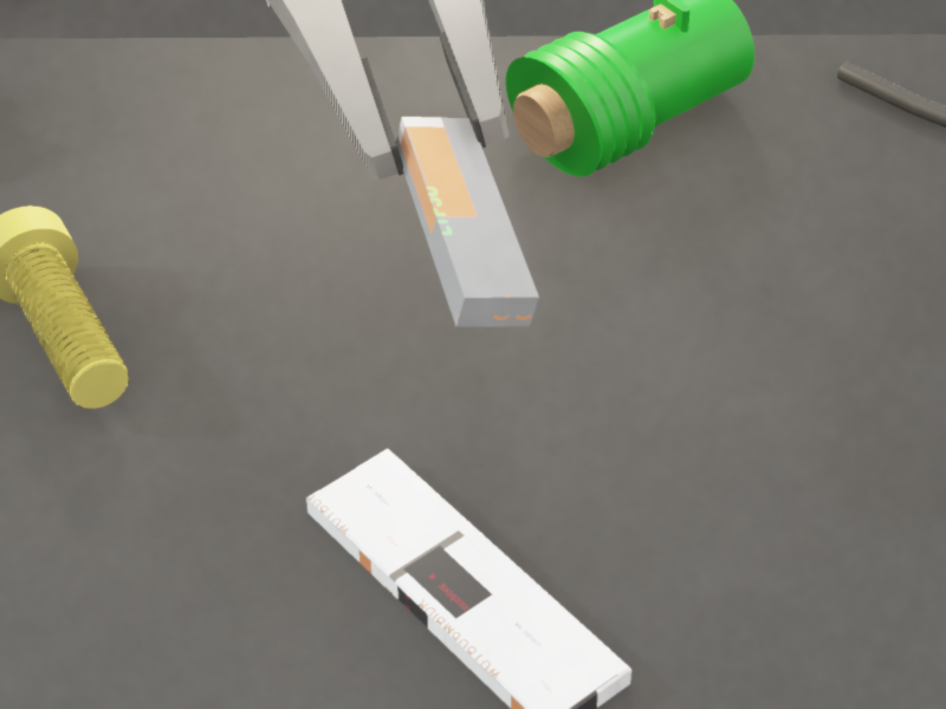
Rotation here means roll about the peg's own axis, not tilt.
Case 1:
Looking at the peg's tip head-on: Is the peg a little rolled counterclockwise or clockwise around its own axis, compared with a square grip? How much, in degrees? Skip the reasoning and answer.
25 deg clockwise
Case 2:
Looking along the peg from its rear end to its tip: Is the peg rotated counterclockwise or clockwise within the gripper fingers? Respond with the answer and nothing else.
counterclockwise
